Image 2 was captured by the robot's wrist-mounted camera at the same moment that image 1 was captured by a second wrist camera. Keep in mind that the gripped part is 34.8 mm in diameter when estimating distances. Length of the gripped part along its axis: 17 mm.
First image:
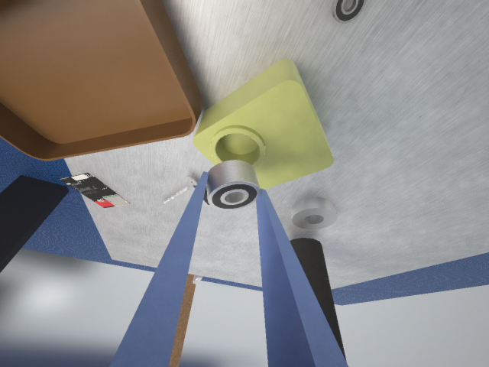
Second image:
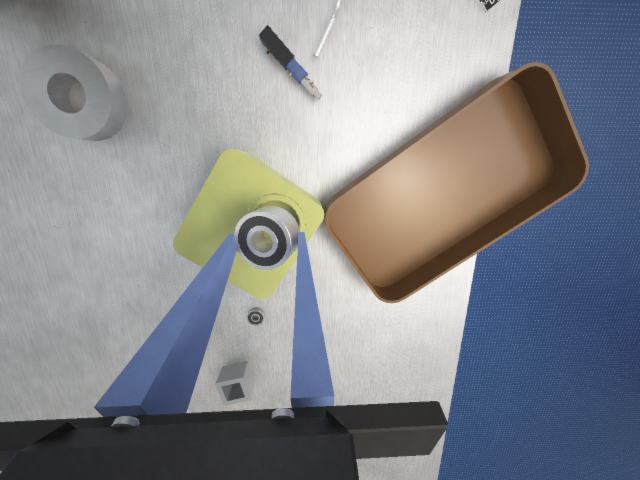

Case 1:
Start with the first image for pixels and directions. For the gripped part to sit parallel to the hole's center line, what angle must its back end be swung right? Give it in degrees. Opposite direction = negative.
-15
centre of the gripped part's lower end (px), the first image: (230, 177)
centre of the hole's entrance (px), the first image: (237, 152)
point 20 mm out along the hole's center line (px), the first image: (234, 170)
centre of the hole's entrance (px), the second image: (275, 224)
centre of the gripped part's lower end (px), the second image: (273, 233)
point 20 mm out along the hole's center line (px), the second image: (271, 231)
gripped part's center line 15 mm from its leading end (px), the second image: (263, 240)
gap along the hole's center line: 26.8 mm
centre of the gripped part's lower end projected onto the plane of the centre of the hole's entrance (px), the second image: (278, 224)
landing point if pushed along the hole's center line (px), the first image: (234, 151)
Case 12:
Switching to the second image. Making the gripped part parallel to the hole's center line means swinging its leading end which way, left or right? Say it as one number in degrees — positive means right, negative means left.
-15
